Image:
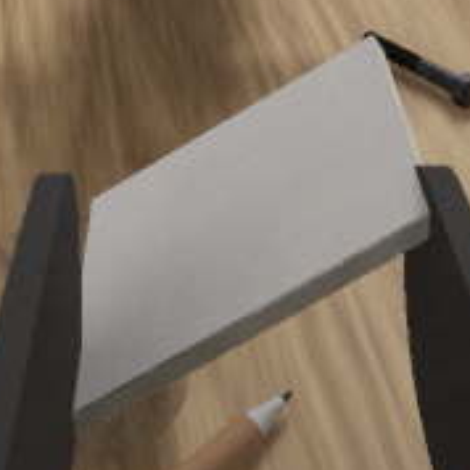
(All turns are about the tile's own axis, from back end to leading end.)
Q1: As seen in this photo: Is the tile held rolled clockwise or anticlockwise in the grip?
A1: anticlockwise
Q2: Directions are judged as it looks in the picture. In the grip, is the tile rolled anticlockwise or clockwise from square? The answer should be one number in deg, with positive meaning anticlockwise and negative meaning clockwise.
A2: 31
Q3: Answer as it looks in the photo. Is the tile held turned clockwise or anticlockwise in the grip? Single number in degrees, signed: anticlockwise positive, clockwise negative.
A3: 31
